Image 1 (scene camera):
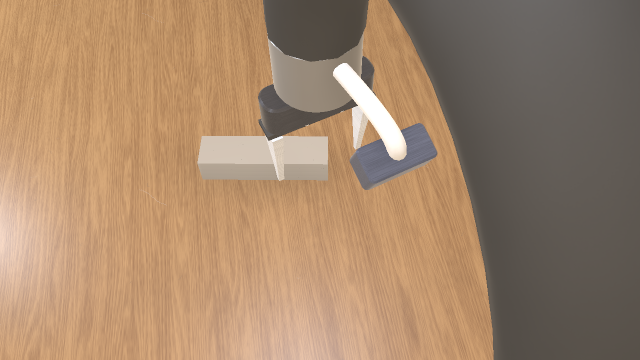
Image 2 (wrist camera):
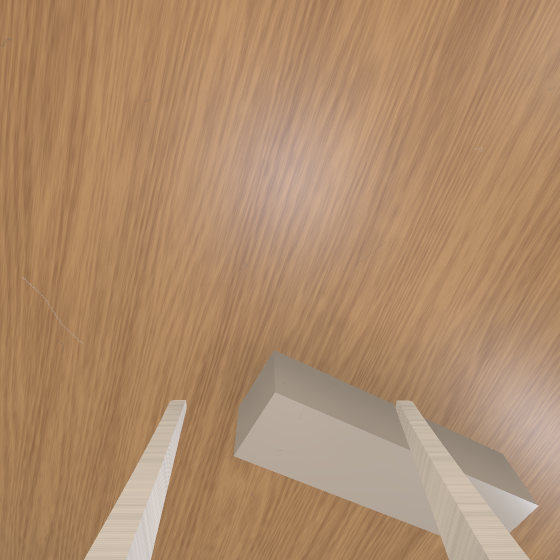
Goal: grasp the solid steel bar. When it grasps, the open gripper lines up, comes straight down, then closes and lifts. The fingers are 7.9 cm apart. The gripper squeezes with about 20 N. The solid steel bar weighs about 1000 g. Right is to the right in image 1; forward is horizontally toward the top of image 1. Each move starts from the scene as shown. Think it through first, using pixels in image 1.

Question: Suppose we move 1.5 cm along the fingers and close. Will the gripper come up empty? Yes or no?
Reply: Open fingertips: [284, 186] and [354, 156]
Their height above the table: 1.4 cm
Way in: clear.
The fingers overlap it by 1.5 cm from their tips.
They meet a corner or a slope.
That's too steep for friction to hold.
Answer: Yes

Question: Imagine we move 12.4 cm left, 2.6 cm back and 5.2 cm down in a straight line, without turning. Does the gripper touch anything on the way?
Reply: Path of the gripper's tip: [319, 162] to [202, 212]
Height above the table: 2.9 cm to -2.2 cm
After 2.8 cm, a finger hits the solid steel bar at [327, 150].
Answer: Yes

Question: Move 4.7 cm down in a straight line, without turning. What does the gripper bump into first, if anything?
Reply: Path of the gripper's tip: [319, 162] to [320, 188]
Height above the table: 2.9 cm to -1.8 cm
After 3.0 cm, a finger hits the table at [282, 196].
Answer: The table

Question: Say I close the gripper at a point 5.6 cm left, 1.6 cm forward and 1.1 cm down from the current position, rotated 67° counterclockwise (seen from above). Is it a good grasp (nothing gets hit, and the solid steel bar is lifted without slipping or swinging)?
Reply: Open fingertips: [264, 126] and [265, 188]
Their height above the table: 1.8 cm
Way in: clear.
The fingers overlap it by 1.1 cm from their tips.
Width at the pads: 3.5 cm
Once gripped, the pads press on it about 5° from head-on.
Weight: about 1000 g
Center of mass: [264, 158], 0.1 cm horizontally from the middle of where it's gripped
The pads can hold that.
Answer: Yes

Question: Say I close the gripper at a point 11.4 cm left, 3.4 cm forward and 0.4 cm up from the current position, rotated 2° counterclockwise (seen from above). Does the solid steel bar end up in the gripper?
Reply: Open fingertips: [172, 149] and [243, 119]
Their height above the table: 3.4 cm
Way in: clear.
Between the pads: nothing. They close 0.5 cm short of it.
Answer: No.

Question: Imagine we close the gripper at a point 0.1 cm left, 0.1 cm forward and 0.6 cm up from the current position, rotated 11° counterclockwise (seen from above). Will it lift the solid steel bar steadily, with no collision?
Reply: Open fingertips: [285, 179] and [349, 139]
Their height above the table: 3.5 cm
Way in: clear.
Between the pads: nothing. They close 0.6 cm short of it.
Answer: No
